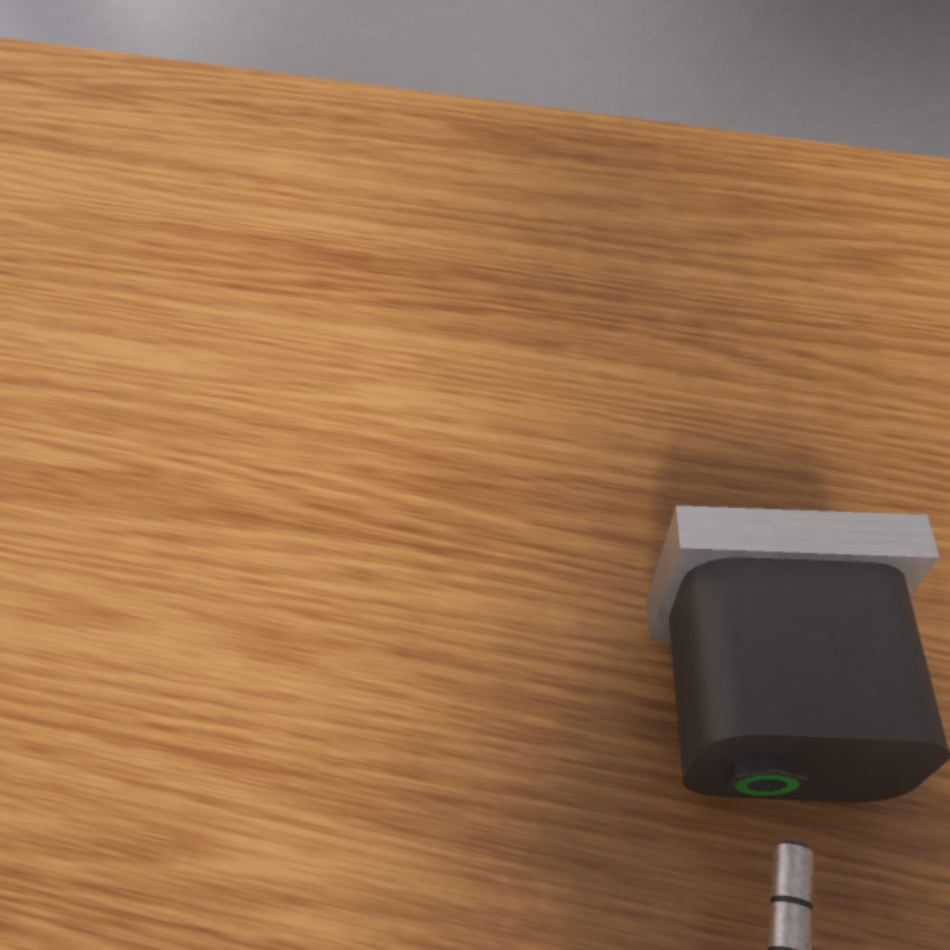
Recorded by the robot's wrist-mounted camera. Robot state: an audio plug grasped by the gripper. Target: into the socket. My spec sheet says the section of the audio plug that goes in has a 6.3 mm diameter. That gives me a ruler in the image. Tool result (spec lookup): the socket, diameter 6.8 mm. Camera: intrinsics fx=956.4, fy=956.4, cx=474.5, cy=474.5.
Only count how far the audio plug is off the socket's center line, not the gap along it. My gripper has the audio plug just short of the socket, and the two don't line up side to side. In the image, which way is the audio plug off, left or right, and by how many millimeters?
Right, 3.0 mm
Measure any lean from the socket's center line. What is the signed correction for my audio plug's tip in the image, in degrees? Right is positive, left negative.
-11°
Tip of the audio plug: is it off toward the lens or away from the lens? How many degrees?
Away from the lens, 4°
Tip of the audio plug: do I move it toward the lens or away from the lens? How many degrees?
Toward the lens, 4°
